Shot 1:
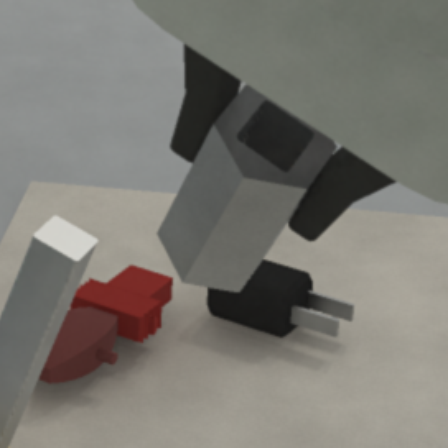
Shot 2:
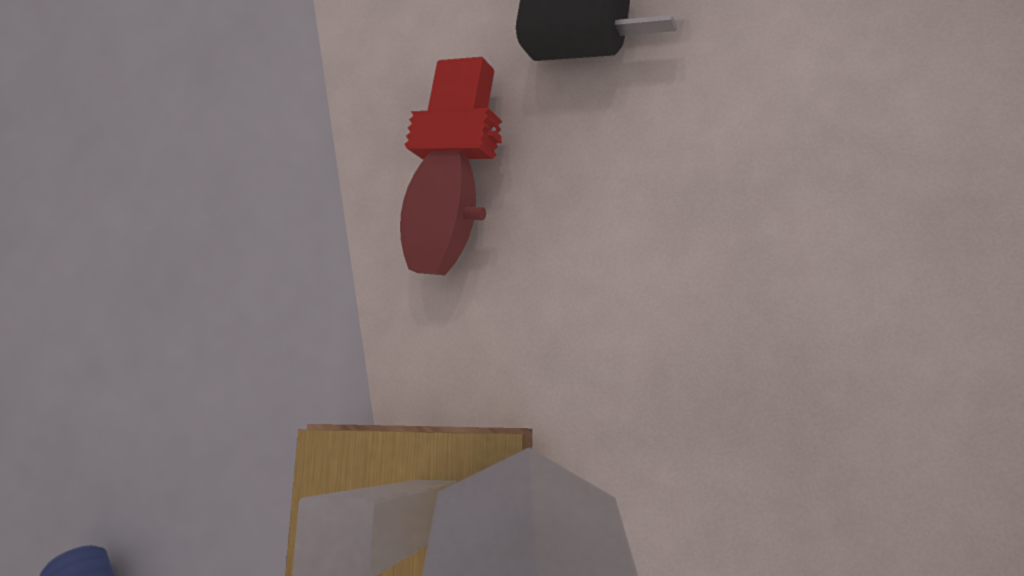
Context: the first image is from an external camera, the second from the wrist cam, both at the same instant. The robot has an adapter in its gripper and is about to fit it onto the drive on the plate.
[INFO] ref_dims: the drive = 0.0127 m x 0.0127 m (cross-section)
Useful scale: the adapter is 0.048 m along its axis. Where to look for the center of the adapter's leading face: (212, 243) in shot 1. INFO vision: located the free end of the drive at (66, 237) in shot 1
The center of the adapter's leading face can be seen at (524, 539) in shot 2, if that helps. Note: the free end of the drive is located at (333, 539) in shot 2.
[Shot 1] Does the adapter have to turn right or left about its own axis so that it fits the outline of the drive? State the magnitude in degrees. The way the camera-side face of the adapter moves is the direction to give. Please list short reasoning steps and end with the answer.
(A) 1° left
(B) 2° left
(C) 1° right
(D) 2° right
Across its leading end, its midline runs from (171, 214) to (253, 272)
Matched to the drive, that would run from (170, 215) to (254, 271)
So it's rolled about 2° left
So: D

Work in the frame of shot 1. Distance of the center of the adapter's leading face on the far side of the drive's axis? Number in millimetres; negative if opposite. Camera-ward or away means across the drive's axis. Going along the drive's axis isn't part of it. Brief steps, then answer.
Shot 1: leading end at (212, 243), drive at (66, 237)
Shot 2: leading end at (524, 539), drive at (333, 539)
Let g be the gap along the axis, d the offset away from shot 1's camera, and s the offset to the right in shot 1
s ≈ 32.3 mm
In shot 1 it looks 11.7 mm out along the axis: 0.84 g + 0.55 d - 0.03 s = 11.7
In shot 2 it looks 8.1 mm across the axis (down is positive): -0.99 d + 0.16 s = 8.1
Solving: g = 17.0 mm, d = -3.0 mm
So: -3.0

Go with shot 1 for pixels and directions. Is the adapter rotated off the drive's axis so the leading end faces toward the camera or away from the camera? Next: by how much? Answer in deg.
Away, 26°

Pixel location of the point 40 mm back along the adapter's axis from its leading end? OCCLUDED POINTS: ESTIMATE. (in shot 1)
(263, 156)

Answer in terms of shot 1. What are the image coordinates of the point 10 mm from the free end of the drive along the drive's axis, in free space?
(79, 205)

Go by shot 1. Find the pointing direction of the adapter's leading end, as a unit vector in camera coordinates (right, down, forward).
[-0.26, 0.57, 0.78]

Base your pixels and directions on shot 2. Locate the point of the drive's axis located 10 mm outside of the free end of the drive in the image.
(310, 546)

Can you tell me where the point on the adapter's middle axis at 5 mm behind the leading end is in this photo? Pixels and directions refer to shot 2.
(525, 561)

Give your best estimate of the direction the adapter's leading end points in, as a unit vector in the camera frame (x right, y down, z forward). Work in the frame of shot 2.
[0.00, -0.22, 0.98]

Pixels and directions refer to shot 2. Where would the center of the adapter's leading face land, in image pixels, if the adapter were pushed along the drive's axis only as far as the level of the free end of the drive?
(533, 526)

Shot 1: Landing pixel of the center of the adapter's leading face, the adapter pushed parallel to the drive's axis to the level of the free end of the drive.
(186, 298)
